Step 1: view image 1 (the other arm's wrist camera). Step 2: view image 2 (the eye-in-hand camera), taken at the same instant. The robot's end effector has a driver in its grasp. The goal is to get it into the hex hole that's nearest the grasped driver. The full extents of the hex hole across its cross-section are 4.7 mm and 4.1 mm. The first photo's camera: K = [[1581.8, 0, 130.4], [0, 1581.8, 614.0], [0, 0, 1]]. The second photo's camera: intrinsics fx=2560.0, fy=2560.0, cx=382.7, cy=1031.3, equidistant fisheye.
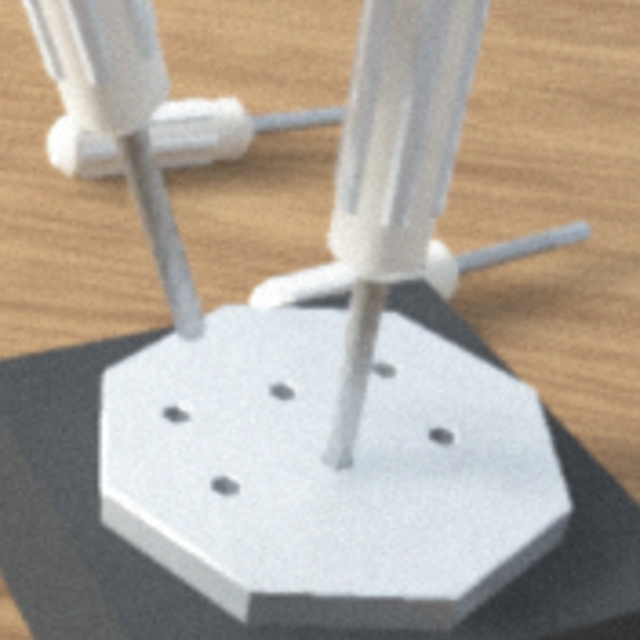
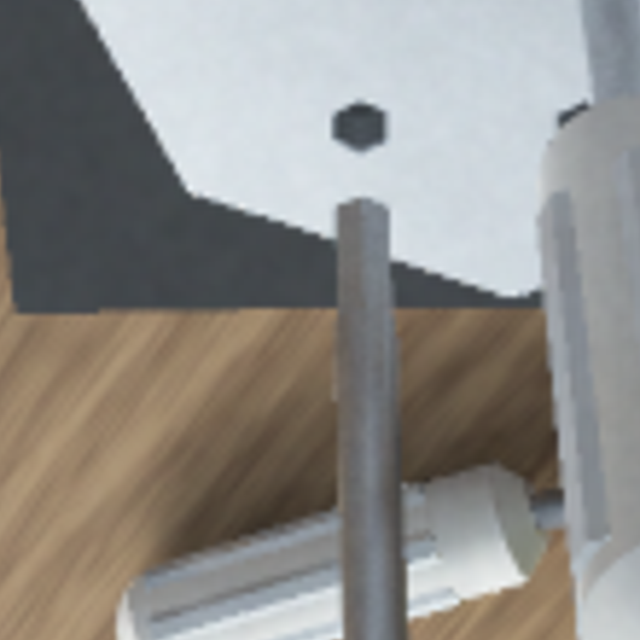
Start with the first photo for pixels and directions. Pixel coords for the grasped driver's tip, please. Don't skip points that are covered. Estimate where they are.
(193, 333)
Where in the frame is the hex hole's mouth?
(177, 413)
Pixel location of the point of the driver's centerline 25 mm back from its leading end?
(150, 195)
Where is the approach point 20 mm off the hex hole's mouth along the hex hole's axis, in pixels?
(188, 297)
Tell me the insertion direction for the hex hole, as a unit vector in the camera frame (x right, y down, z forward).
[-0.06, 0.71, 0.70]
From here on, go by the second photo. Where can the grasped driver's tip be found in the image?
(361, 211)
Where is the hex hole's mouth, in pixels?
(361, 127)
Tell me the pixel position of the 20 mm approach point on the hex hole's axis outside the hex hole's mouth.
(362, 274)
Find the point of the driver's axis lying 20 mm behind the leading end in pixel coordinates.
(369, 446)
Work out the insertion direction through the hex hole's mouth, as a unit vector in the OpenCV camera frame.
[-0.01, -0.79, 0.62]
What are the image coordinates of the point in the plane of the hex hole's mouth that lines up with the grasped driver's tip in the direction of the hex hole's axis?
(360, 112)
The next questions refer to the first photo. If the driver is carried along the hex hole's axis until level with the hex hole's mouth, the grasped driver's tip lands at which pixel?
(185, 411)
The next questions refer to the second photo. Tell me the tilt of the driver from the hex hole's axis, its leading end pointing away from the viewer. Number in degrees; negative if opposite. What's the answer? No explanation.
-20.2
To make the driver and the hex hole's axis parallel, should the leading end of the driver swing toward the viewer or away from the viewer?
away
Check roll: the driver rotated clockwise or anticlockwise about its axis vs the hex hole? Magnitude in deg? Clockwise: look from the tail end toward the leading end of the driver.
Can't tell exactly from this view: somewhere between 24.0° clockwise and 5.0° anticlockwise. A closer look or another angle would help.
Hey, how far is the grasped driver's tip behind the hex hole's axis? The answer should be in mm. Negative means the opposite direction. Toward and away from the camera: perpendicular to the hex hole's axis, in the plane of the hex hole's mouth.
-1.4
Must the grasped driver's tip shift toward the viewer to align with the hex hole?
no
